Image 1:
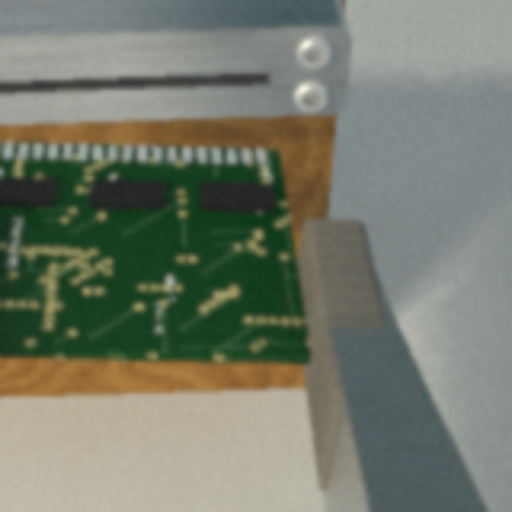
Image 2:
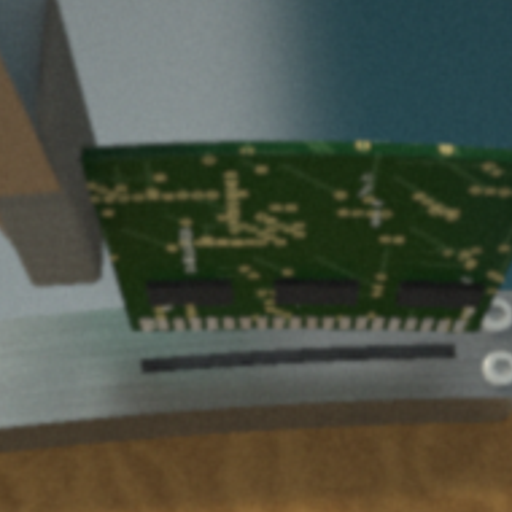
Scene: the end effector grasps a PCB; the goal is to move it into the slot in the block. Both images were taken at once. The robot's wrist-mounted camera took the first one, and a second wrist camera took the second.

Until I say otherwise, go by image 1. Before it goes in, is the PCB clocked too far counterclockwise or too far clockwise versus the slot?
clockwise
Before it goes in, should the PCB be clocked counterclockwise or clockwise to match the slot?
counterclockwise
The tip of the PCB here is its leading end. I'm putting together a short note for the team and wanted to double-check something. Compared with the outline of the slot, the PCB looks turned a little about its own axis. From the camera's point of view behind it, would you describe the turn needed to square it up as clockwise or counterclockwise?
Counterclockwise
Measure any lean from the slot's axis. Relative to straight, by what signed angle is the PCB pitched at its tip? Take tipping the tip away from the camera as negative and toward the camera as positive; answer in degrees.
-6°
